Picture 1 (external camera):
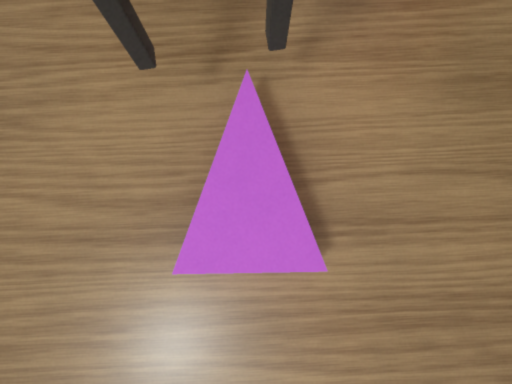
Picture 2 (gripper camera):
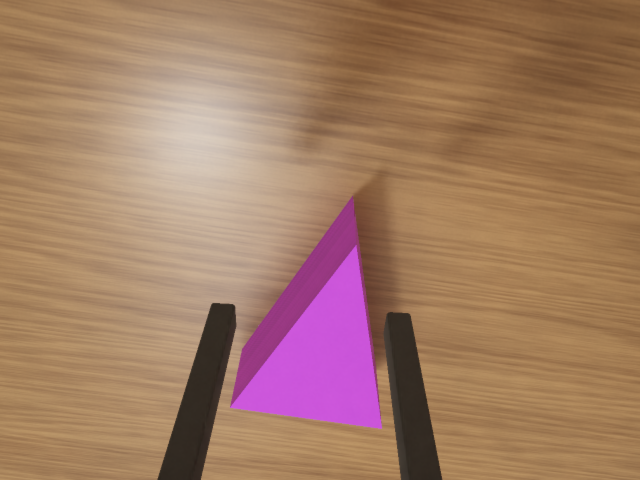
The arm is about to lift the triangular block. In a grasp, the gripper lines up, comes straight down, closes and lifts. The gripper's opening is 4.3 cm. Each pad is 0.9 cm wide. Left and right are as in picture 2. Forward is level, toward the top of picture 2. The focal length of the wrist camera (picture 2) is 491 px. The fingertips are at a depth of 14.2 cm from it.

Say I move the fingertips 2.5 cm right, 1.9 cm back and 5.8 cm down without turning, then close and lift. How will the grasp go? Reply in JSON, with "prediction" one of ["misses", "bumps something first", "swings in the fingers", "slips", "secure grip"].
{"prediction": "bumps something first"}

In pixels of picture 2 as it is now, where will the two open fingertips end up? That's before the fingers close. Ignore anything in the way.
[326, 253] and [431, 259]

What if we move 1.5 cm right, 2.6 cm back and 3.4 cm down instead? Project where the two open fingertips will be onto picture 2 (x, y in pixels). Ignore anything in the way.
[296, 304] and [411, 310]

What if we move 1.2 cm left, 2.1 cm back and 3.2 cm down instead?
[223, 299] and [341, 305]

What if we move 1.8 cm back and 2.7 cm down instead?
[254, 301] and [375, 308]
